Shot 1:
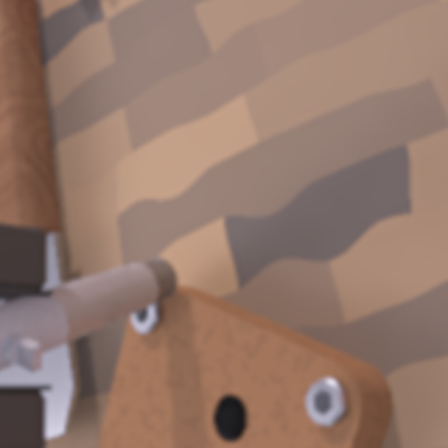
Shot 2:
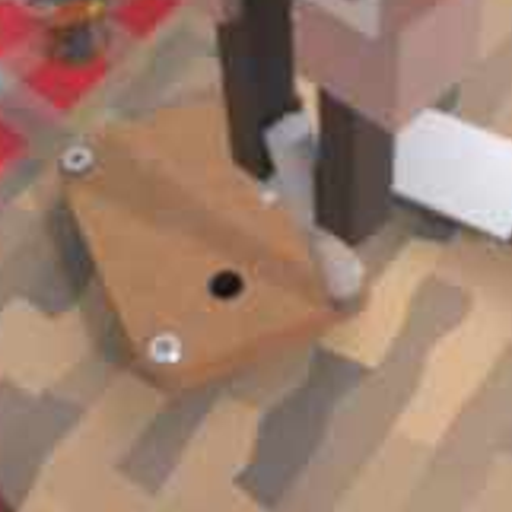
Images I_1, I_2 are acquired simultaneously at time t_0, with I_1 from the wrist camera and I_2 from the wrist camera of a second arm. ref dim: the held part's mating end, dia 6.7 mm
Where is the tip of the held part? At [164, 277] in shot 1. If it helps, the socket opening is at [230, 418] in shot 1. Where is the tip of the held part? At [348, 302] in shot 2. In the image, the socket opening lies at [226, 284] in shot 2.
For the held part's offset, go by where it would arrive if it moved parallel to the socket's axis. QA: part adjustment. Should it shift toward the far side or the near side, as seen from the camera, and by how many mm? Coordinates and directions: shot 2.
Far side, 8 mm
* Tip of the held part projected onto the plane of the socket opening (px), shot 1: [173, 278]
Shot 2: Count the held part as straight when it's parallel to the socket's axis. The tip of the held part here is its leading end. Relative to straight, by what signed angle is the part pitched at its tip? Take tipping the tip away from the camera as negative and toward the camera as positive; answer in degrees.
+15°
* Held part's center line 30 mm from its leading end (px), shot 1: [19, 330]
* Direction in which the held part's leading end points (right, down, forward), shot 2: [0.26, 0.72, 0.64]
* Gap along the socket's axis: 2 mm
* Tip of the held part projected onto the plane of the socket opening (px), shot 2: [348, 308]
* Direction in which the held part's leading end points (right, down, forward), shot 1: [0.69, -0.33, 0.64]
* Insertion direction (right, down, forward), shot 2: [0.01, 0.57, 0.82]
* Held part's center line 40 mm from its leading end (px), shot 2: [295, 148]
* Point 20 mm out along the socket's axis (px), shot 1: [131, 420]
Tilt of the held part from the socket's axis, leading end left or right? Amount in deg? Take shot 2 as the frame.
Right, 13 deg
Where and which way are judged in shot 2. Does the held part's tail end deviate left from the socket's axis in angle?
Yes
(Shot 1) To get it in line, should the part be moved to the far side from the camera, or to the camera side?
To the camera side, 15 mm.
